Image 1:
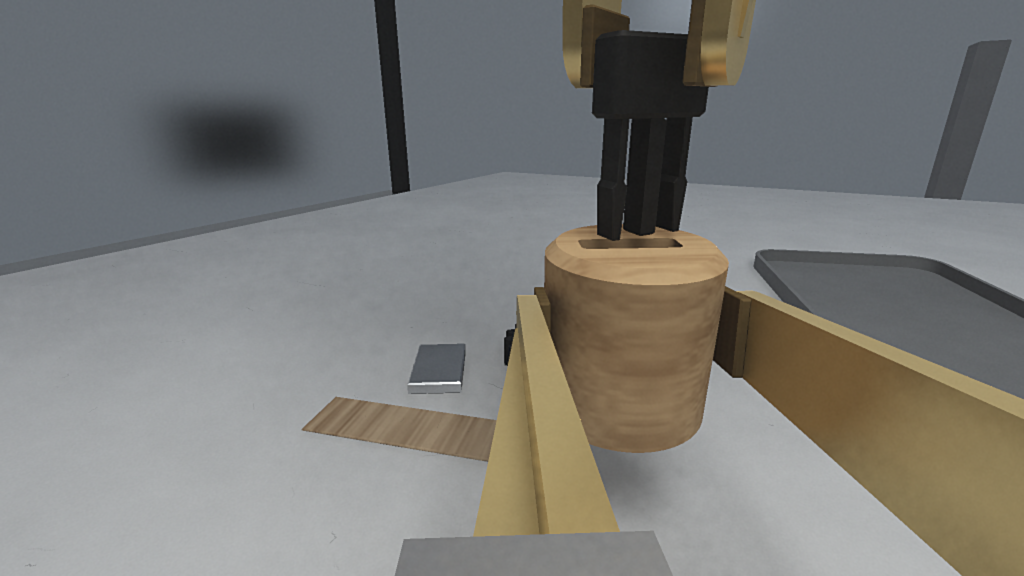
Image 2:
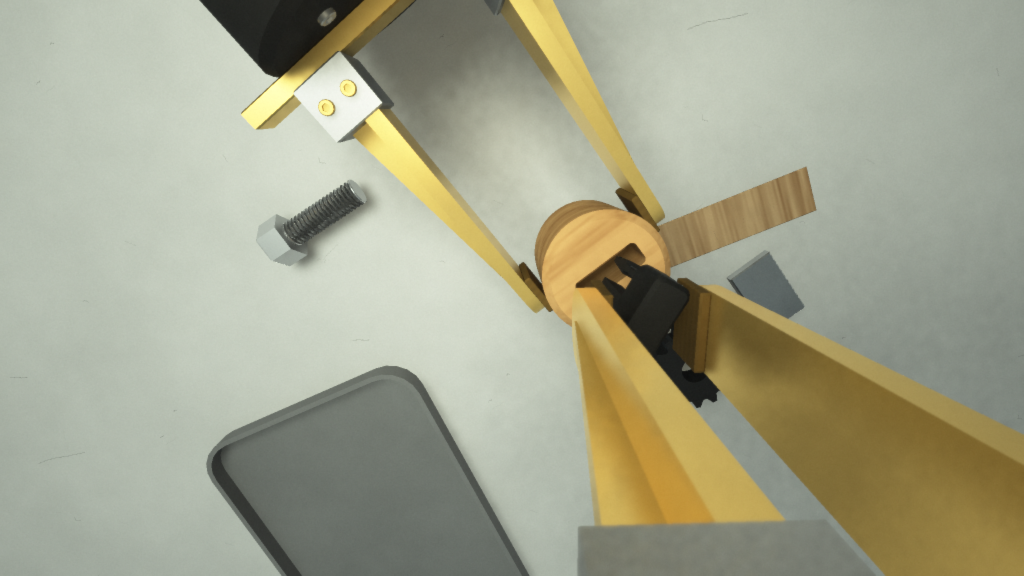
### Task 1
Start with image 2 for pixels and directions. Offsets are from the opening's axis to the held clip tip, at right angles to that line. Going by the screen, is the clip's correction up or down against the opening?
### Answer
The correction is up on the screen.
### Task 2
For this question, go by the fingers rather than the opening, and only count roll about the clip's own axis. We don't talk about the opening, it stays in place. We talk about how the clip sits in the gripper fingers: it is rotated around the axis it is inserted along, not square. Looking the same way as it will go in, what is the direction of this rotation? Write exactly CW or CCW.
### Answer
CW
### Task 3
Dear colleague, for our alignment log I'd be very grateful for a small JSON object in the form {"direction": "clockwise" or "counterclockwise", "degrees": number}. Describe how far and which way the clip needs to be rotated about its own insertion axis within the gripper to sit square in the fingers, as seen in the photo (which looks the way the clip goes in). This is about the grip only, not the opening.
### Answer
{"direction": "counterclockwise", "degrees": 29}
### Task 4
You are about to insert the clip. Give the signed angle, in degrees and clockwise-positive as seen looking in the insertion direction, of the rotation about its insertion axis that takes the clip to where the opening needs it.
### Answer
+24°
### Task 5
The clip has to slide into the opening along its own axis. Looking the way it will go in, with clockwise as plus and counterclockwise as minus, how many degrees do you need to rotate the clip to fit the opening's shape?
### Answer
+24°
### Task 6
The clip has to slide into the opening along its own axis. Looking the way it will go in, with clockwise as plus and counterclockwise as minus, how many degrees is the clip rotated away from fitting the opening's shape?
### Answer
-24°
